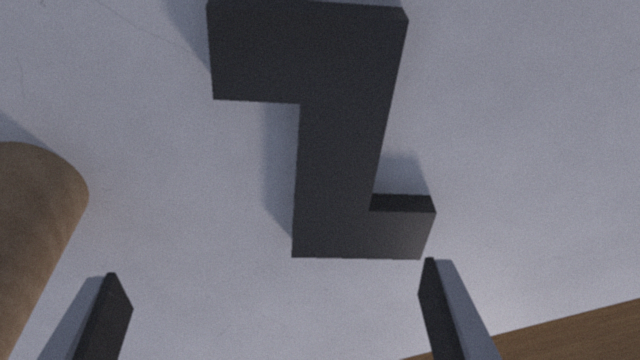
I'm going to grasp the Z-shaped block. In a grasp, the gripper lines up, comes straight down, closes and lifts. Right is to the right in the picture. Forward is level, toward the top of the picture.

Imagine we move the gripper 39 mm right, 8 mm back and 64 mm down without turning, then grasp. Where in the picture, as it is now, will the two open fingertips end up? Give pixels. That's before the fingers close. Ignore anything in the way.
(289, 152) and (482, 144)

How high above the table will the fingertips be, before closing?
7 mm

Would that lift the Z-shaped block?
Yes.
